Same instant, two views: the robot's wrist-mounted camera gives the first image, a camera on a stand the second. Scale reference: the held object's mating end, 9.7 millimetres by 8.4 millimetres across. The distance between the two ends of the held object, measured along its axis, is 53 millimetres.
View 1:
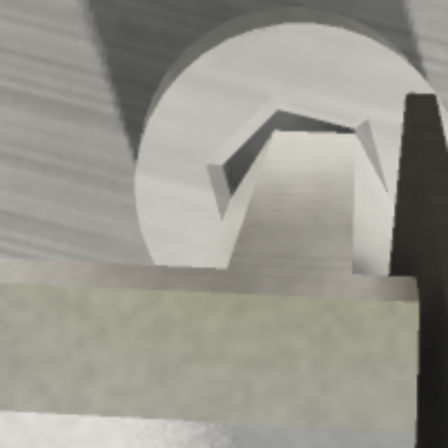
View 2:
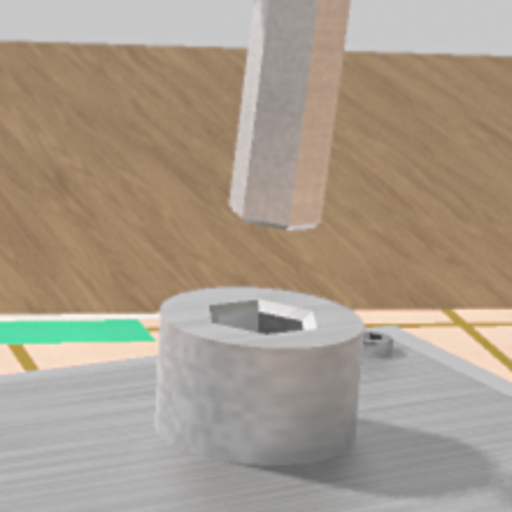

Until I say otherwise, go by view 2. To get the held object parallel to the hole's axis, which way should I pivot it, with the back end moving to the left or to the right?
Left
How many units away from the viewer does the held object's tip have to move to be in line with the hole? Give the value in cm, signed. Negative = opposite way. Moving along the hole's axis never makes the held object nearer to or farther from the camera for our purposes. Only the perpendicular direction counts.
0.1
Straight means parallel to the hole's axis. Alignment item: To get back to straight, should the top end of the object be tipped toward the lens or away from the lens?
The top end should be tipped 2° toward the lens.
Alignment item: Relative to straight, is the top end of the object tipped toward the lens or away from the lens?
The top end is tipped 2° away from the lens.
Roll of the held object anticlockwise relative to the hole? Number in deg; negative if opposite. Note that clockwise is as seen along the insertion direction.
13
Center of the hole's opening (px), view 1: (299, 187)
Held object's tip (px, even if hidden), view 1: (312, 200)
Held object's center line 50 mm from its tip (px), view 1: (281, 407)
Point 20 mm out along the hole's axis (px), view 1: (315, 247)
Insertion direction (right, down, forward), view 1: [0.03, -0.14, 0.99]
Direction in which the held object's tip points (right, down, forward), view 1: [0.10, -0.12, 0.99]
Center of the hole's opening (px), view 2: (262, 316)
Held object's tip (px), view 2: (274, 220)
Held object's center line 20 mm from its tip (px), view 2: (299, 24)
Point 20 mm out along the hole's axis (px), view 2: (274, 127)
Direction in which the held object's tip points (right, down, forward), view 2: [-0.17, 0.91, 0.37]
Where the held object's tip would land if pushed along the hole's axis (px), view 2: (267, 319)
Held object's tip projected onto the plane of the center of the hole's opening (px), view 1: (303, 172)
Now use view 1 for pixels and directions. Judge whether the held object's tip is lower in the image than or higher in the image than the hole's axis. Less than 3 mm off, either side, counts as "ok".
ok
